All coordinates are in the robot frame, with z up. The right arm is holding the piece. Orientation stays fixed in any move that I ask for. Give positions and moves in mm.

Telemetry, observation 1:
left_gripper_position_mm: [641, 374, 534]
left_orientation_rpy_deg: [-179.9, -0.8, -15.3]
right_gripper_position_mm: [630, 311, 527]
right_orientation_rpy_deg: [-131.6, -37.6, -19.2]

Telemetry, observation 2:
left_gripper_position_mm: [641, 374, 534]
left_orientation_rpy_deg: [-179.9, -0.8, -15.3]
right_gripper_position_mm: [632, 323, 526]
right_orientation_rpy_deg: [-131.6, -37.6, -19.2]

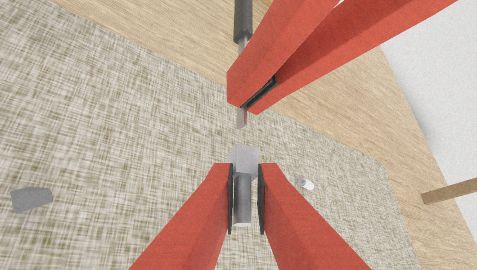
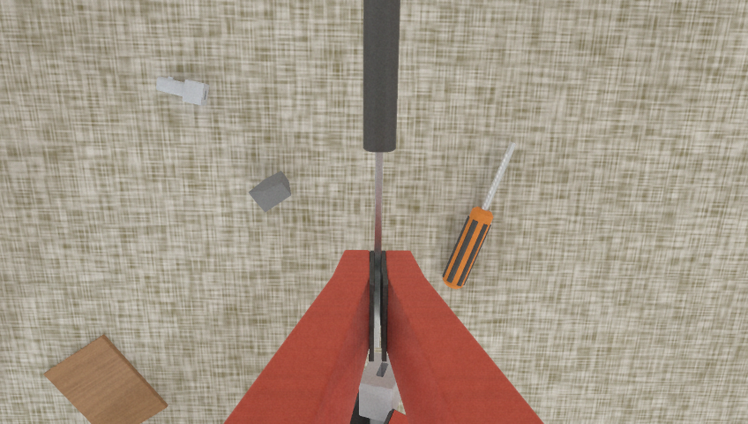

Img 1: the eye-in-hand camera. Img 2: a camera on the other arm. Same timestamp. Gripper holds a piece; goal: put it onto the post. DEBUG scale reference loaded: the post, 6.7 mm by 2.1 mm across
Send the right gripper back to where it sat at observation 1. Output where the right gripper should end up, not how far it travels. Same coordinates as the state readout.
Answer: [630, 311, 527]
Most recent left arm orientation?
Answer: [-179.9, -0.8, -15.3]
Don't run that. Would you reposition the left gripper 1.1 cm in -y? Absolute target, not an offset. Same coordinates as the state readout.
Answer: [641, 363, 534]
